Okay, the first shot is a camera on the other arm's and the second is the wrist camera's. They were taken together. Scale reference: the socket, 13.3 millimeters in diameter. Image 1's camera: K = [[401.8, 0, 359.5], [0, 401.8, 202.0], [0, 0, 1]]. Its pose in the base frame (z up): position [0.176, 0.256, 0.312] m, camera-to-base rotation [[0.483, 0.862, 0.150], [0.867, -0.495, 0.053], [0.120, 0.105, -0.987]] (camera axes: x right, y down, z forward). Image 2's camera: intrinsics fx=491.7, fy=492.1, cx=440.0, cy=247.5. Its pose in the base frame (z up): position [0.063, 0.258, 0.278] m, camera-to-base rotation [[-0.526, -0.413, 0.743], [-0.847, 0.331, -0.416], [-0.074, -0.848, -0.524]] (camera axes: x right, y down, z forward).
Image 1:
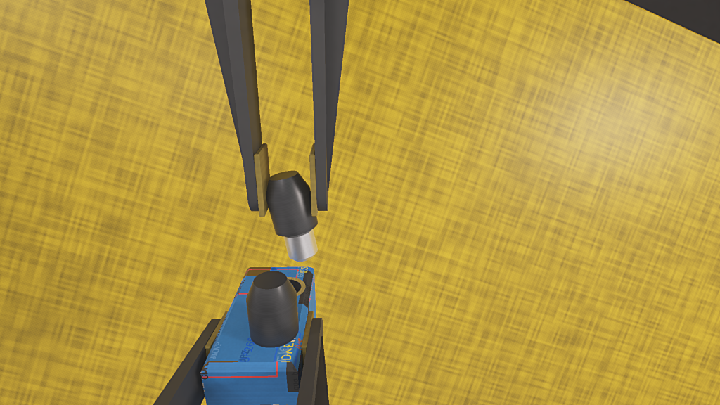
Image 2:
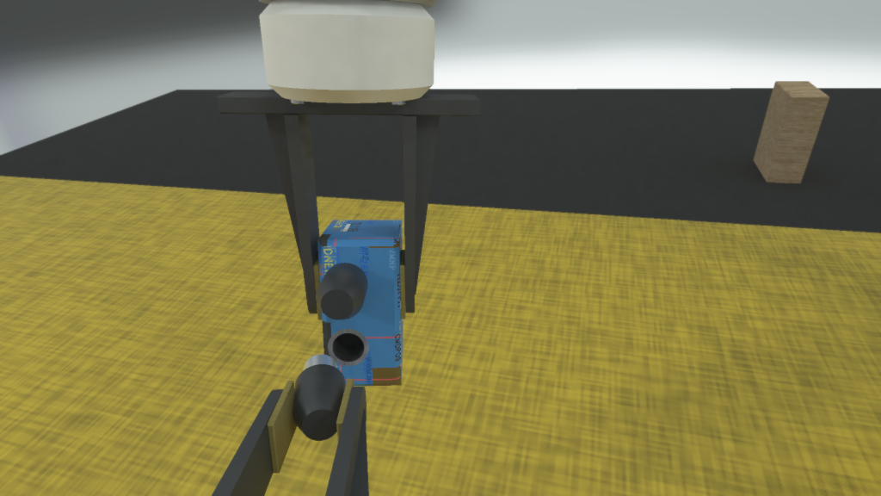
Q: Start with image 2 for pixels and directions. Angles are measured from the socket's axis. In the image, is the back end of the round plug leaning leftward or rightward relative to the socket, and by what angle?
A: Rightward, 11°

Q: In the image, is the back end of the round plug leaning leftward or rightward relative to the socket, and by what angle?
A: Rightward, 11°
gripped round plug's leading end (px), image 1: [304, 256]
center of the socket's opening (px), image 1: [286, 287]
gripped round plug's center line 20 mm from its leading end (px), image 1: [293, 213]
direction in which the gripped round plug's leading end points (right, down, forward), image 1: [0.18, 0.92, 0.34]
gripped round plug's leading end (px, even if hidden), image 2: [320, 366]
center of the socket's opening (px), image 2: [348, 347]
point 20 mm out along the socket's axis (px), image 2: [341, 371]
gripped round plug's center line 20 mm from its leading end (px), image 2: [320, 395]
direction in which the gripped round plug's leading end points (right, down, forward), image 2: [-0.23, -0.29, 0.93]
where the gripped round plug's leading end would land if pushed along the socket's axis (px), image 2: [327, 347]
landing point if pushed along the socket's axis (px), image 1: [305, 287]
